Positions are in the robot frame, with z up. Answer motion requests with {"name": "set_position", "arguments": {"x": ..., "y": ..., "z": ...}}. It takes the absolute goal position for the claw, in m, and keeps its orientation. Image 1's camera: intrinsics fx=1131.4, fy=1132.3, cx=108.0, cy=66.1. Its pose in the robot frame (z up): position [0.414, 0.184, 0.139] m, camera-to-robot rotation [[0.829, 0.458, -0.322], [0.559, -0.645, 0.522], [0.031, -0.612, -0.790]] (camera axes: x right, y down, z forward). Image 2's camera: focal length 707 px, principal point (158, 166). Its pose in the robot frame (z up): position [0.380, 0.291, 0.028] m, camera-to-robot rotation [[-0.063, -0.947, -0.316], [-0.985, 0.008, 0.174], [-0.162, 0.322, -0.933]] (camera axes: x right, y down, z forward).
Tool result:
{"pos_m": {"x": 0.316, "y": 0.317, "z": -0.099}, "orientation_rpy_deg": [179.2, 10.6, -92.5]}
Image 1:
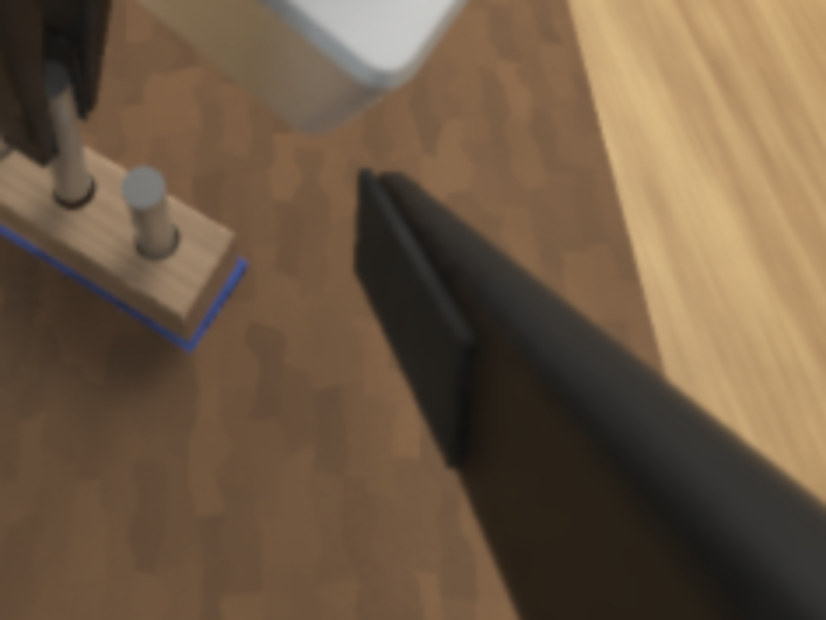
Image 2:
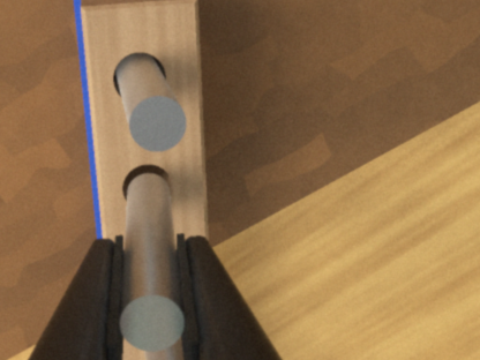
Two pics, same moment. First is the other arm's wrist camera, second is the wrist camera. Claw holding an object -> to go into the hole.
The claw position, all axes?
{"x": 0.316, "y": 0.317, "z": -0.099}
